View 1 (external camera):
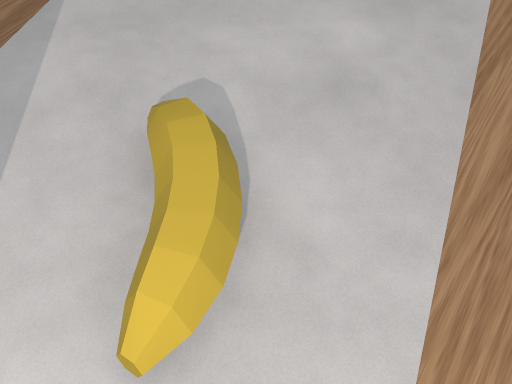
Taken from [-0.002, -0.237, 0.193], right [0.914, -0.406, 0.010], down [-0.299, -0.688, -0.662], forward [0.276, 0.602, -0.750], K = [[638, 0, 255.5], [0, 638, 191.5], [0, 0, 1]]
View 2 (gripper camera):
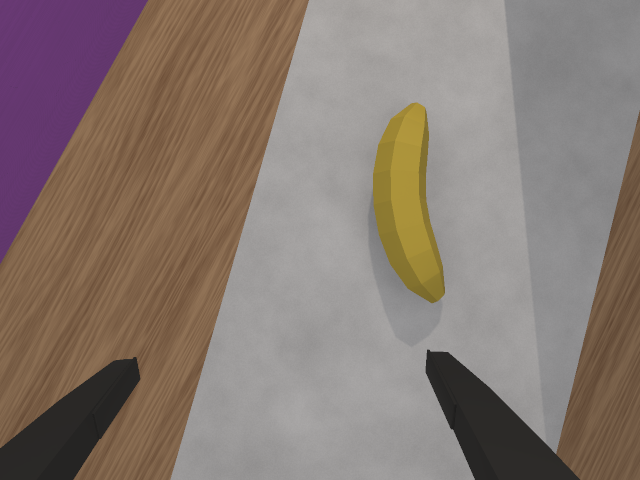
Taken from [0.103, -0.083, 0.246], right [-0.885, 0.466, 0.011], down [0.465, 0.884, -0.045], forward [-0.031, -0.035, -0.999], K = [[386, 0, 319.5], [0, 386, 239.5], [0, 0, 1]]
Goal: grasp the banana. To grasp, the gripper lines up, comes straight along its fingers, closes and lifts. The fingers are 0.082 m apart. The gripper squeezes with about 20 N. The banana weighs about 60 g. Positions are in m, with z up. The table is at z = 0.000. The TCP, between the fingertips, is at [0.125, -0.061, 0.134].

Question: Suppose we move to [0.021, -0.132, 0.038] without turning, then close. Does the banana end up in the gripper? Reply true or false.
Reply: false

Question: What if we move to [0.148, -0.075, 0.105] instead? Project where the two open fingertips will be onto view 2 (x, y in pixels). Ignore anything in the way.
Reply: [100, 338] and [328, 333]

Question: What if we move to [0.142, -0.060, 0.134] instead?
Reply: [85, 397] and [374, 389]

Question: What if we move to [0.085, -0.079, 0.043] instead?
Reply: [271, 250] and [427, 247]

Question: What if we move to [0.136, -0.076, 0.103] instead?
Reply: [133, 320] and [358, 315]
